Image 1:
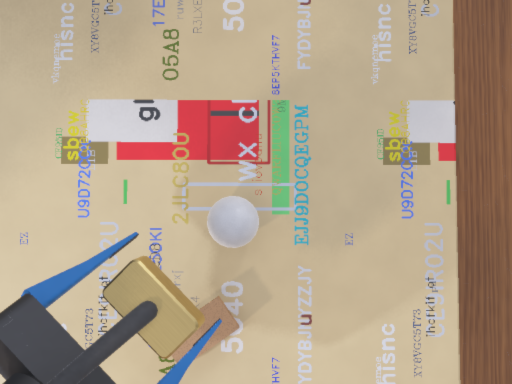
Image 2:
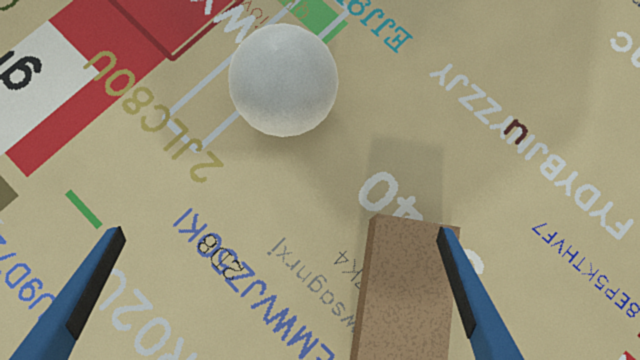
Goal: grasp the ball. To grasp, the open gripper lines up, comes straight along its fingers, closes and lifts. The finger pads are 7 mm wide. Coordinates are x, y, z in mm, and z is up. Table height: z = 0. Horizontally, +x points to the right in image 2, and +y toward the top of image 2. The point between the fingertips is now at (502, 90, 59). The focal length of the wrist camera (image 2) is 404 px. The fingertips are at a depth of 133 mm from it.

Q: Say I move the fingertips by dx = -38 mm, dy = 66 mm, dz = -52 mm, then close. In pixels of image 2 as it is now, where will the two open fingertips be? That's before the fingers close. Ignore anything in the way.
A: (107, 104) and (319, 105)

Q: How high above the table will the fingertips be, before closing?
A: 7 mm

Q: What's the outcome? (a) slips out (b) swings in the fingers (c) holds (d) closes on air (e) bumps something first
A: e

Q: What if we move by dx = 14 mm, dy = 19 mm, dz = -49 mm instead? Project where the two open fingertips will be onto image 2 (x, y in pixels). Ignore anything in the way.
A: (207, 198) and (433, 198)

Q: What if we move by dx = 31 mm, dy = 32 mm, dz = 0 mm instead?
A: (225, 139) and (522, 140)

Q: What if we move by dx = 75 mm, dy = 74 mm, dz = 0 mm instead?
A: (351, 29) and (628, 32)

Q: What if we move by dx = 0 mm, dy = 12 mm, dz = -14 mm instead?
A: (144, 203) and (424, 204)
